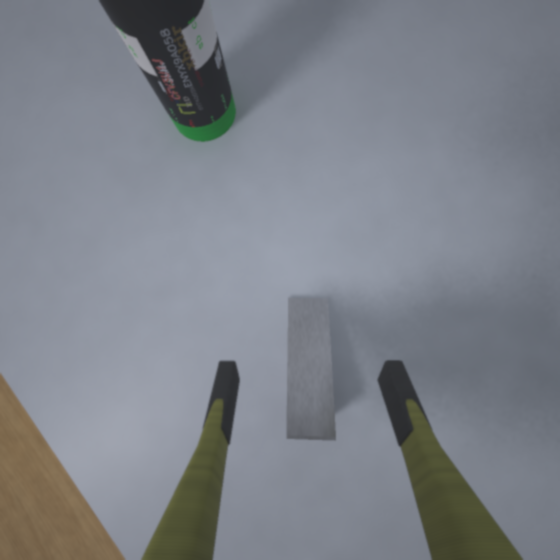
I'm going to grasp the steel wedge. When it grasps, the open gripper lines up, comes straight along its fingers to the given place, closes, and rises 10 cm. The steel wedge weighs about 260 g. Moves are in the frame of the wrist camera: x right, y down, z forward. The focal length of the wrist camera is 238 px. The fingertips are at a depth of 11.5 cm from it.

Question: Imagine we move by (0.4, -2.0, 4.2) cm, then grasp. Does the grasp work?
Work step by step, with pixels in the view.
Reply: Open fingertips: (255, 315) and (359, 314)
Their height above the table: 1.2 cm
Way in: clear.
The fingers overlap it by 0.3 cm from their tips.
Width at the pads: 2.7 cm
Once gripped, the pads press on it head-on.
Weight: about 260 g
Center of mass: (308, 376)
The pads can hold that.
Answer: Yes.

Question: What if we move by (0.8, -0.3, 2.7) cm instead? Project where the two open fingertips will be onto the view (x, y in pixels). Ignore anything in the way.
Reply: (259, 349) and (374, 348)

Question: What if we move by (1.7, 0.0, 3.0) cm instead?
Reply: (275, 351) and (387, 351)
